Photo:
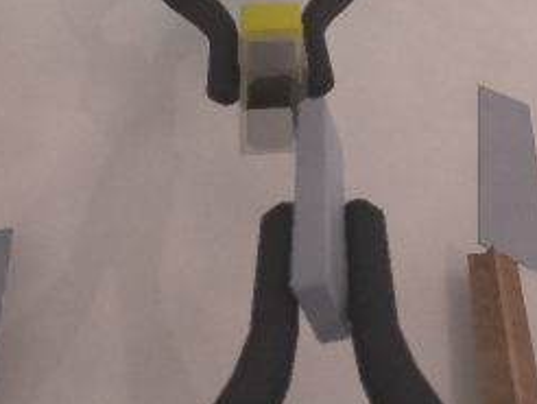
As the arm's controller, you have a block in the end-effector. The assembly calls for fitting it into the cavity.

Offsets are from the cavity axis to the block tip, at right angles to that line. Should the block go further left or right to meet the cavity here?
left

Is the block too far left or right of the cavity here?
right

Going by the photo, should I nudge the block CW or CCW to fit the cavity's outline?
Nudge it 19° CW.

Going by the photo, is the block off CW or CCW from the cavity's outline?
It's off 19° CCW.

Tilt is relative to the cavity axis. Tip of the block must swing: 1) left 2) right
1

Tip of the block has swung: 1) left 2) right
2

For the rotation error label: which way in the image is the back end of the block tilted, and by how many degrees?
Left, 7°

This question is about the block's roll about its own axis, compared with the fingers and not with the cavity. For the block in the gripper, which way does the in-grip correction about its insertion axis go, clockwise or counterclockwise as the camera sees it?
clockwise

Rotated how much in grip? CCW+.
+13°
